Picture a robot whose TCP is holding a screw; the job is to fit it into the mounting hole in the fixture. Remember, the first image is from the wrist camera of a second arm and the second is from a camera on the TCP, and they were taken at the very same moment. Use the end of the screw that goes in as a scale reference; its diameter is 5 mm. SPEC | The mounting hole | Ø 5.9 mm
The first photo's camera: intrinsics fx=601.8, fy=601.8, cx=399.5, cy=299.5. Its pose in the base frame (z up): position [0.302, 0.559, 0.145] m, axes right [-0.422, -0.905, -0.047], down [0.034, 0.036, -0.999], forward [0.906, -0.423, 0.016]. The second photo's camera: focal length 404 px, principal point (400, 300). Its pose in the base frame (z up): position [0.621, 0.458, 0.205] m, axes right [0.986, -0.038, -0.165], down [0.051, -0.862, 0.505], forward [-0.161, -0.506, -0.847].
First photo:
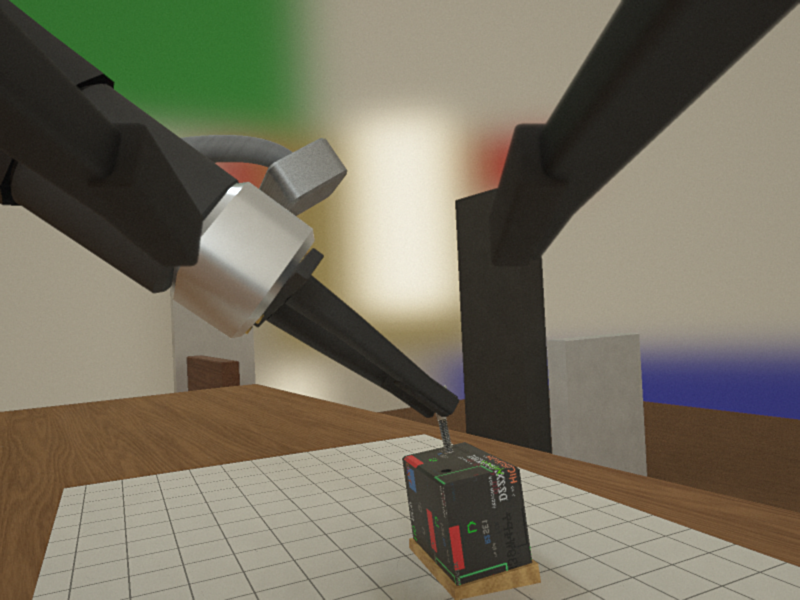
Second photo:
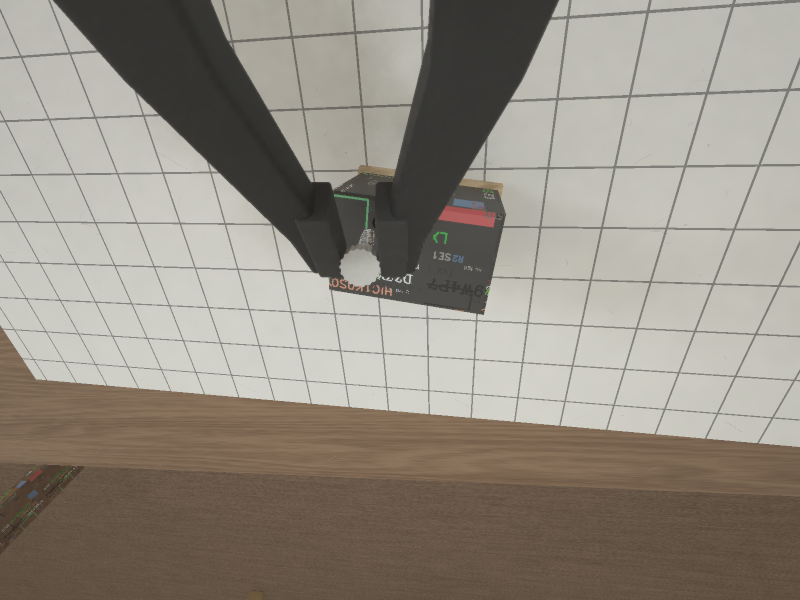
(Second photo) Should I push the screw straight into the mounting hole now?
No. Tilt the screw's rear end 9° left, pivoting on its tip. Move the screw 2 mm right and 2 mm up in the image. Then guide it straight in.
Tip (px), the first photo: (448, 452)
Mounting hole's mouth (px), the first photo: (446, 470)
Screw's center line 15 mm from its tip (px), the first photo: (443, 424)
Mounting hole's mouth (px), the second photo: (379, 223)
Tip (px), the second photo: (368, 234)
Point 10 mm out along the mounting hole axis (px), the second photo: (374, 230)
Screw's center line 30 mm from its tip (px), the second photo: (361, 262)
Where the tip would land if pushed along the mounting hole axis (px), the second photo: (374, 227)
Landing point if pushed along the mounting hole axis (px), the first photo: (451, 470)
